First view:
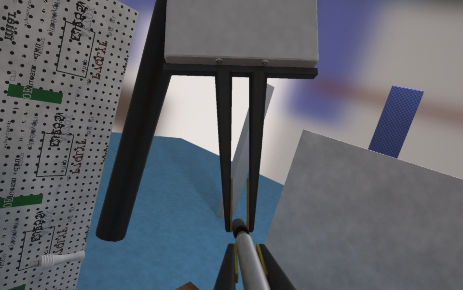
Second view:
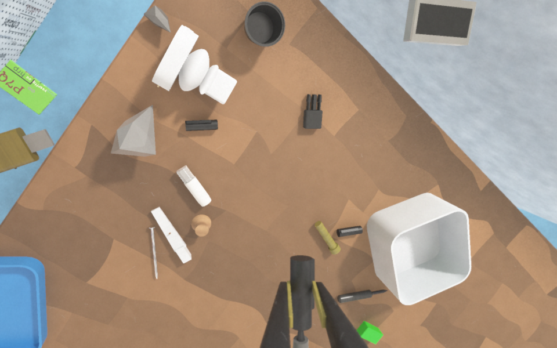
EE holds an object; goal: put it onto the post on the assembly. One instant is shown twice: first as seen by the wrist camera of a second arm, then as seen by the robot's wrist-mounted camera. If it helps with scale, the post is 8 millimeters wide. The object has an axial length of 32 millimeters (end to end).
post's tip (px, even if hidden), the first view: (241, 234)
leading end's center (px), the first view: (241, 233)
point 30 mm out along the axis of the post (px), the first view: (238, 221)
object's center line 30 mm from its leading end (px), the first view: (238, 225)
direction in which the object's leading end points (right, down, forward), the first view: [0.04, -0.13, -0.99]
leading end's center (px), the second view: (300, 325)
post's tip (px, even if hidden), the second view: (300, 328)
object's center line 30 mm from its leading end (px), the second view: (301, 263)
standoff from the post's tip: 1.5 mm
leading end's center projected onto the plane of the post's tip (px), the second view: (300, 328)
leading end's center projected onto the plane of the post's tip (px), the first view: (241, 234)

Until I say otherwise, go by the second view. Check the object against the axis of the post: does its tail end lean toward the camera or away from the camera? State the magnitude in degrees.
away, 6.8°
